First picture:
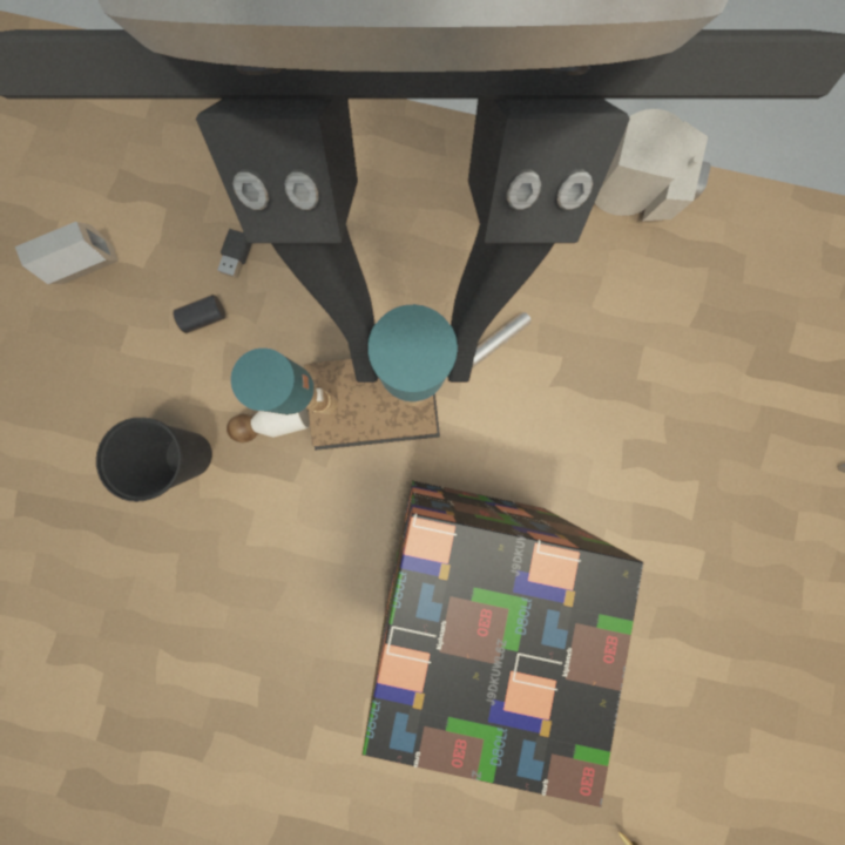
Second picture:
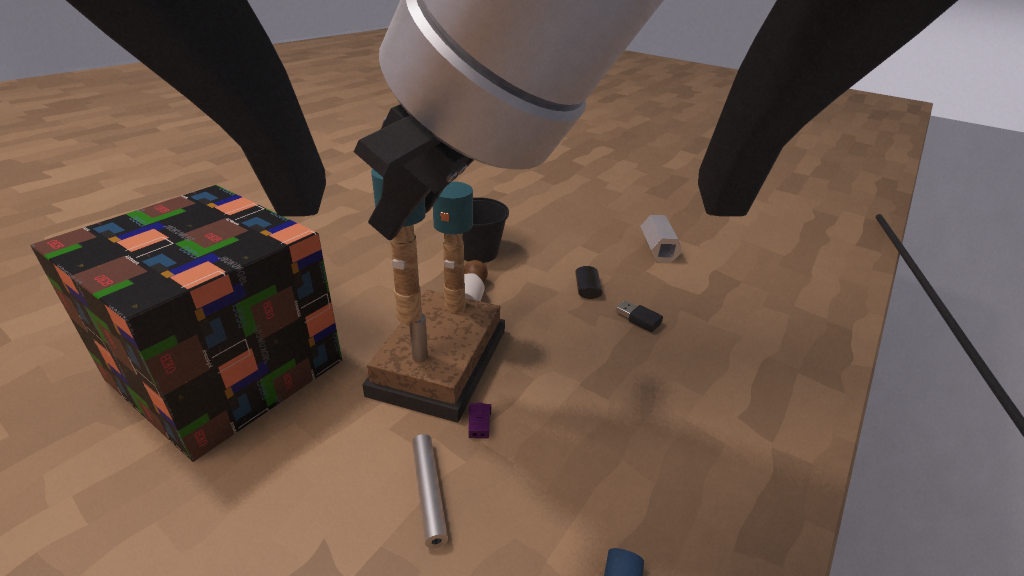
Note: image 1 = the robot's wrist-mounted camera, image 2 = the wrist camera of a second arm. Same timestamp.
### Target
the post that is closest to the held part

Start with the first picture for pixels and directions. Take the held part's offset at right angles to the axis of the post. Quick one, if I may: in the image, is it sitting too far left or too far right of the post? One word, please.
right

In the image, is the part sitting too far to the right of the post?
Yes

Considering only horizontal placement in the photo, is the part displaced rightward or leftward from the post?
It's displaced rightward.

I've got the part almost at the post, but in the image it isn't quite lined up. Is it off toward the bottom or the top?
bottom

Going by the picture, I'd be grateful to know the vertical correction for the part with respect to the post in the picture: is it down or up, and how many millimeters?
Up, 3.4 mm

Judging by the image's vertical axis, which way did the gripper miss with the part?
Down
